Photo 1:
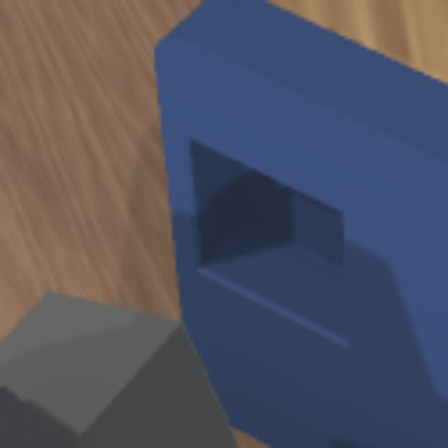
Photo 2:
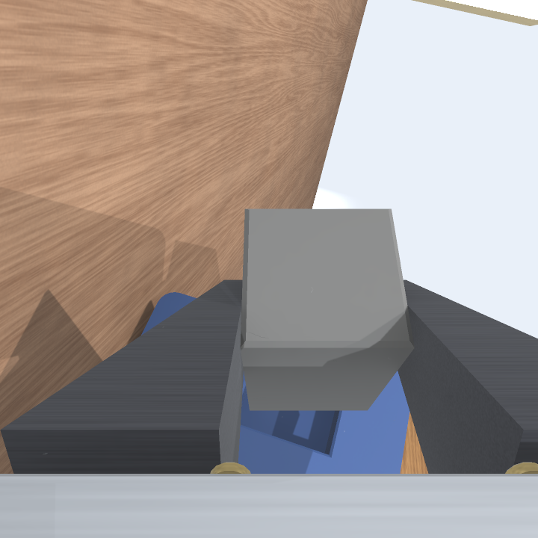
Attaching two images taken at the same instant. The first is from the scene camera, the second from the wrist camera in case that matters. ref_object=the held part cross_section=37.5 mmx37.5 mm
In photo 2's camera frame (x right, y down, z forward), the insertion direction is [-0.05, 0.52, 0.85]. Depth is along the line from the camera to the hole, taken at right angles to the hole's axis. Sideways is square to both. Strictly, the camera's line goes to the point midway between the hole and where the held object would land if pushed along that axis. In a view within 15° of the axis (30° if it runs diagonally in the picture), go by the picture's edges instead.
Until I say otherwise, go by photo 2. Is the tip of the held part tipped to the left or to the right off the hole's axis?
Right

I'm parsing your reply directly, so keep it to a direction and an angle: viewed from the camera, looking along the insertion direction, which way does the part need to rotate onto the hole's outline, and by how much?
clockwise 18°

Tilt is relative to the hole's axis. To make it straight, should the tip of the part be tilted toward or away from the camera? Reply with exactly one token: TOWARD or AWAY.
TOWARD

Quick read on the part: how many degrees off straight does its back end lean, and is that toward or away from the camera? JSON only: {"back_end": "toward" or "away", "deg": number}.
{"back_end": "toward", "deg": 2}

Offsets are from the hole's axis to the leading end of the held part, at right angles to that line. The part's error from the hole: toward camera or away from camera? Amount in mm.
Toward camera, 1.1 mm.
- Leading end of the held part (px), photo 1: (148, 368)
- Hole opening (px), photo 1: (266, 243)
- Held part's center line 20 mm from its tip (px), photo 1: (91, 433)
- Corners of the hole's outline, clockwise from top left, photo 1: (186, 139), (339, 214), (345, 344), (198, 269)
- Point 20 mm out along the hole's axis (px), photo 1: (211, 298)
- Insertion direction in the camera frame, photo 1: [0.56, -0.64, 0.52]
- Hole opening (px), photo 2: (294, 390)
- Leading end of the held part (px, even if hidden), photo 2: (305, 355)
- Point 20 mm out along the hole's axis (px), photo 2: (299, 374)
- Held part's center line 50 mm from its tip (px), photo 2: (319, 286)
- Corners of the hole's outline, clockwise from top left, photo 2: (263, 333), (351, 361), (329, 454), (232, 421)
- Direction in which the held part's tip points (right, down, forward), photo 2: [0.00, 0.50, 0.86]
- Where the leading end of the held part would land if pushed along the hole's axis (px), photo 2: (293, 392)
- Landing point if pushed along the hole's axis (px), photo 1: (270, 245)
